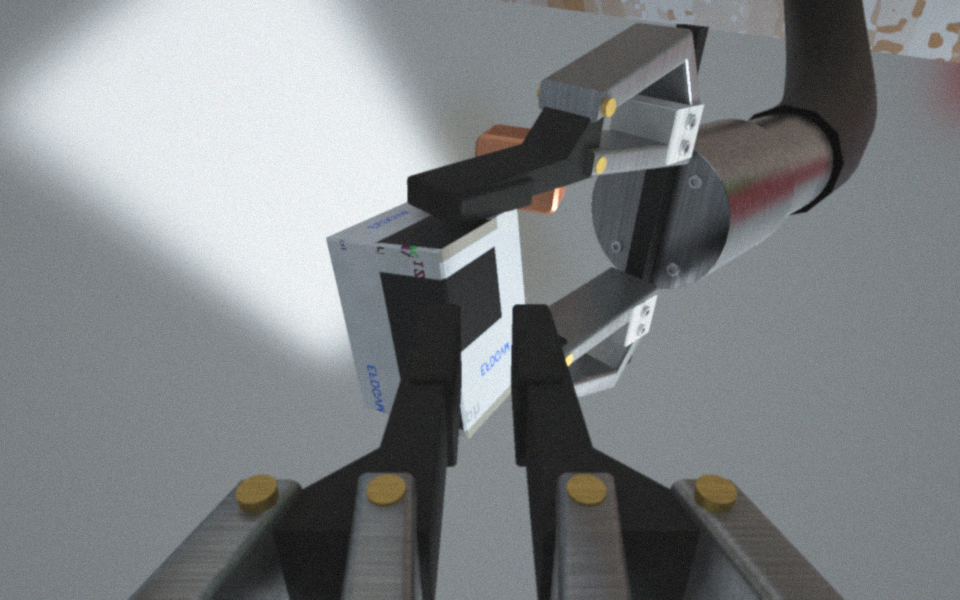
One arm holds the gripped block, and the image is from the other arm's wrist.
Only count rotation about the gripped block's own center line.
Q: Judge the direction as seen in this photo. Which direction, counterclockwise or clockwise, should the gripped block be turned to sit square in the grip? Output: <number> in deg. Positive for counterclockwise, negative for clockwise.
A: -11
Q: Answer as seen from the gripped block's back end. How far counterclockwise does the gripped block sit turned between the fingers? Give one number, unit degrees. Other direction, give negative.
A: -11
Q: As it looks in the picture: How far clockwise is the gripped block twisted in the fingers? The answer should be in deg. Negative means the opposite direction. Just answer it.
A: -11
